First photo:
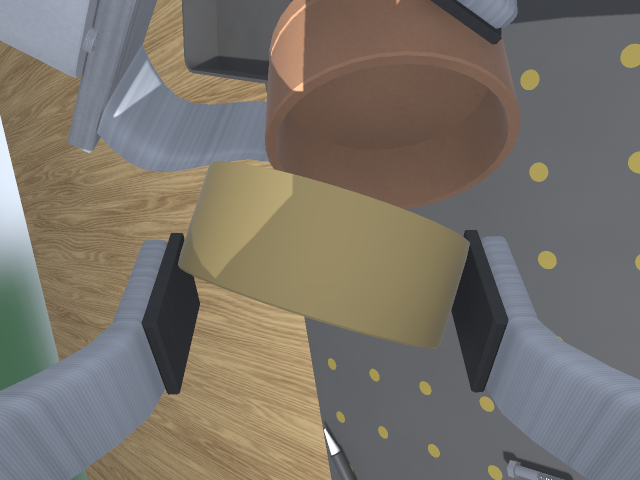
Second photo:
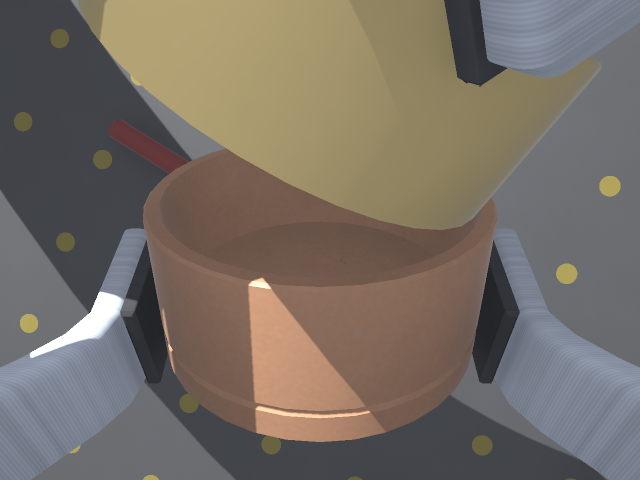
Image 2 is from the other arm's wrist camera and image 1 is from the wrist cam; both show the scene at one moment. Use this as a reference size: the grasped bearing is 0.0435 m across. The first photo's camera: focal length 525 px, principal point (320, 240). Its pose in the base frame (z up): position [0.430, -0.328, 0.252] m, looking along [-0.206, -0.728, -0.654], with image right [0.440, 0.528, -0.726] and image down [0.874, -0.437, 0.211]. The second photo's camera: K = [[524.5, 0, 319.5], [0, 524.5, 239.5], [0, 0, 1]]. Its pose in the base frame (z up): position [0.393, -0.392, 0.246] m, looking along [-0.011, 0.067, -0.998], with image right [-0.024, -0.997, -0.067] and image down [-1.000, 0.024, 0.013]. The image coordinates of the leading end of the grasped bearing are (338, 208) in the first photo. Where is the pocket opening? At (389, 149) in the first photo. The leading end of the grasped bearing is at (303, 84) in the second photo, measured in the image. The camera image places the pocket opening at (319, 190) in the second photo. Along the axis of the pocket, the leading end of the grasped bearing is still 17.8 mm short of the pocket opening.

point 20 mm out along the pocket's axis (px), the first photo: (397, 241)
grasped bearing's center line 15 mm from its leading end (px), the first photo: (310, 295)
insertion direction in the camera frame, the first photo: [-0.01, -0.89, 0.46]
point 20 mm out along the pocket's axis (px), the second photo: (319, 40)
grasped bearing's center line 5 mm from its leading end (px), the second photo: (327, 40)
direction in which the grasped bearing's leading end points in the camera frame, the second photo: [-0.49, 0.72, 0.49]
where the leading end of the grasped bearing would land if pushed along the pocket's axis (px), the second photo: (305, 236)
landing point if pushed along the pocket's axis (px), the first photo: (336, 122)
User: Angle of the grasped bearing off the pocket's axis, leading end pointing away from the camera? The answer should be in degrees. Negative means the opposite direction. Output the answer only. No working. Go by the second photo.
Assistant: 5
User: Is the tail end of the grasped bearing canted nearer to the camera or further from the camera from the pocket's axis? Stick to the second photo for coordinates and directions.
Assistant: nearer
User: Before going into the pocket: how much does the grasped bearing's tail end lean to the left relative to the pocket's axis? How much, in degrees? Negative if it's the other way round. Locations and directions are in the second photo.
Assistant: -29
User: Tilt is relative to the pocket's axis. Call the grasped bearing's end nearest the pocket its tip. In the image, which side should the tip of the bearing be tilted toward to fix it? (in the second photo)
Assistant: Right
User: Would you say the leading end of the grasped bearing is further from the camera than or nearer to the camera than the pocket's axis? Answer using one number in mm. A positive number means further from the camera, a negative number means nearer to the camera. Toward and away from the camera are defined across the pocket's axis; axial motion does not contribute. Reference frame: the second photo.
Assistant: -13.1
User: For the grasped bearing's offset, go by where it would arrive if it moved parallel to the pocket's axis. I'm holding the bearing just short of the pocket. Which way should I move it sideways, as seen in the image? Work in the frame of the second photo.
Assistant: Right.
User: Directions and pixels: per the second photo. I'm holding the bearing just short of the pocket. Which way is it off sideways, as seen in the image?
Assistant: Left.
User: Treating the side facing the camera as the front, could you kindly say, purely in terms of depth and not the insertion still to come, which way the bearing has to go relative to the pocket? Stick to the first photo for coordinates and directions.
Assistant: Toward the back
